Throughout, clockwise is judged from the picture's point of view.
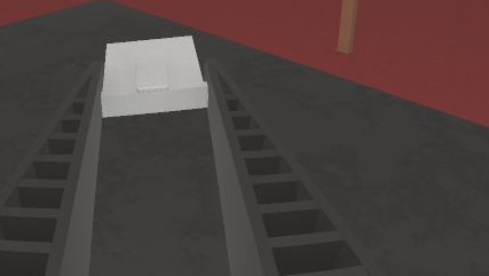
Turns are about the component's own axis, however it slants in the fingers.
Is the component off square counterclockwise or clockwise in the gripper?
Counterclockwise
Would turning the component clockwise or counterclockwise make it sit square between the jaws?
Clockwise
